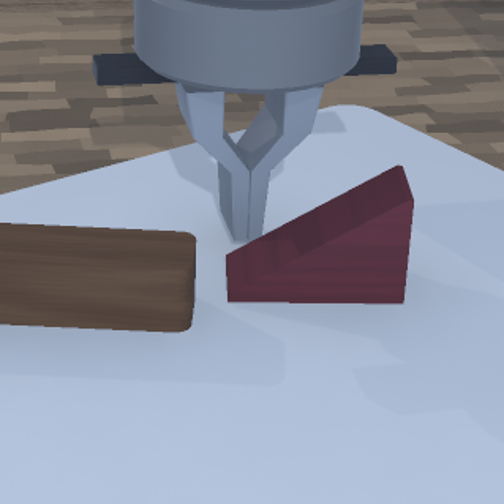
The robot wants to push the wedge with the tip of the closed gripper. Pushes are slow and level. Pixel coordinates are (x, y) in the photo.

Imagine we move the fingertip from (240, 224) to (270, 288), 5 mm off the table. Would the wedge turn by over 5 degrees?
Yes.

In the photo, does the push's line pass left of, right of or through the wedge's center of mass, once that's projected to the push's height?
Left of it

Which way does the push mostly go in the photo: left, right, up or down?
down
